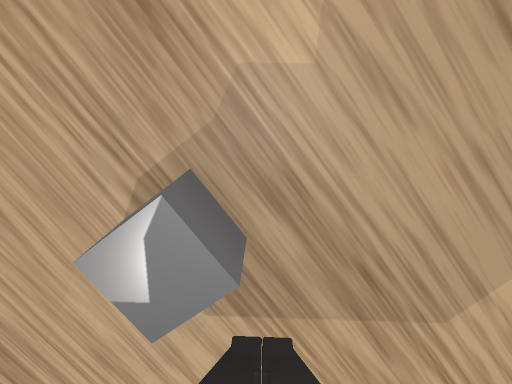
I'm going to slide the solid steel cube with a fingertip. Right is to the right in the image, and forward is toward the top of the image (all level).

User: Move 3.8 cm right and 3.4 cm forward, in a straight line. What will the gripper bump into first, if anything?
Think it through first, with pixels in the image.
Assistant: Path of the gripper's tip: (262, 344) to (379, 261)
Height above the table: 1.4 cm to 1.4 cm
Nothing is in the way.
Answer: Nothing

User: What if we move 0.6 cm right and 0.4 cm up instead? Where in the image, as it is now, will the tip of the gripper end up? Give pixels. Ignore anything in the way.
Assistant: (279, 352)

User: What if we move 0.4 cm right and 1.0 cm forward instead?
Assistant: (272, 322)
